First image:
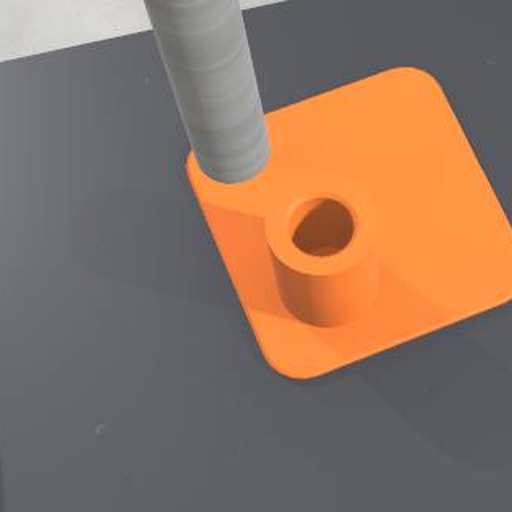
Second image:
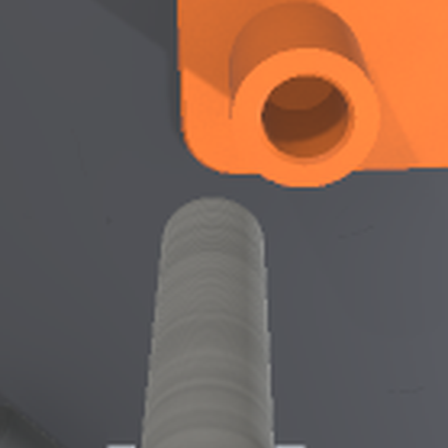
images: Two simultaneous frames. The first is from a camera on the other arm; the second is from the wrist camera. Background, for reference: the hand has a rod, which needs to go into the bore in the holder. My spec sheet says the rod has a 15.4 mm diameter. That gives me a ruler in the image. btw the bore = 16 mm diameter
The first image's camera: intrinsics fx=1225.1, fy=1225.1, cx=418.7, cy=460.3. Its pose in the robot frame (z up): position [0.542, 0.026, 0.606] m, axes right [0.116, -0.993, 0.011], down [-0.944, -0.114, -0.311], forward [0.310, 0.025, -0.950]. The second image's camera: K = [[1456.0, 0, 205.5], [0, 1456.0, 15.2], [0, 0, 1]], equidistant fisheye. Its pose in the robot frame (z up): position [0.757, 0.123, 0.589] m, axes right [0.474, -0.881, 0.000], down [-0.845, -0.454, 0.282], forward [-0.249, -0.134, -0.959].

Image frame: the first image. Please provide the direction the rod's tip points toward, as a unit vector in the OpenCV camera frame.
[0.00, 0.31, 0.95]

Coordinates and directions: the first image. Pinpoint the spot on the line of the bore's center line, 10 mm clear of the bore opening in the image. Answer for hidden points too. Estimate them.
(318, 203)

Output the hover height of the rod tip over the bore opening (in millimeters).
44

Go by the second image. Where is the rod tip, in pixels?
(213, 238)

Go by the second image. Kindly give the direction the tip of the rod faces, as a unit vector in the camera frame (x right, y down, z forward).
[0.02, -0.28, 0.96]

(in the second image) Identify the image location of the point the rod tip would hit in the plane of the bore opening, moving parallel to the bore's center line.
(212, 134)

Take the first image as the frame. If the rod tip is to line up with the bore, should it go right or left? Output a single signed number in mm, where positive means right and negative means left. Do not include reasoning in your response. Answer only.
16

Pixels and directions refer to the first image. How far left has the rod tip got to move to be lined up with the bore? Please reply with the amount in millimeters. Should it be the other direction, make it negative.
-16

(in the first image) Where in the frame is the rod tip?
(233, 155)

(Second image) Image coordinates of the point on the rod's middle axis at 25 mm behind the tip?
(211, 314)

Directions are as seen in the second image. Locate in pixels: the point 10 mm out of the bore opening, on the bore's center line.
(309, 139)

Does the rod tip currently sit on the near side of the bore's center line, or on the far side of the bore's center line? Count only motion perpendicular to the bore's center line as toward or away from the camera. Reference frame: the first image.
Near side

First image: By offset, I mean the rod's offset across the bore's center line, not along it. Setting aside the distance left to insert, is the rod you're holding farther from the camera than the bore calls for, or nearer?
Nearer

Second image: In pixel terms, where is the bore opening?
(305, 119)

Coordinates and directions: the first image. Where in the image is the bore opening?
(320, 224)

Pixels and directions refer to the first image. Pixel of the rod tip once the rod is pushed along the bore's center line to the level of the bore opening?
(258, 257)

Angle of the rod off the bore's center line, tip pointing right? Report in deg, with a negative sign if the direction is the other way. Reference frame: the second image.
1

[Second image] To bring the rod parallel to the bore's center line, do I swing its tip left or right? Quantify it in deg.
1° left

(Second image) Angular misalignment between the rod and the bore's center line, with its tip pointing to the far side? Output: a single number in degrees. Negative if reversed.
0
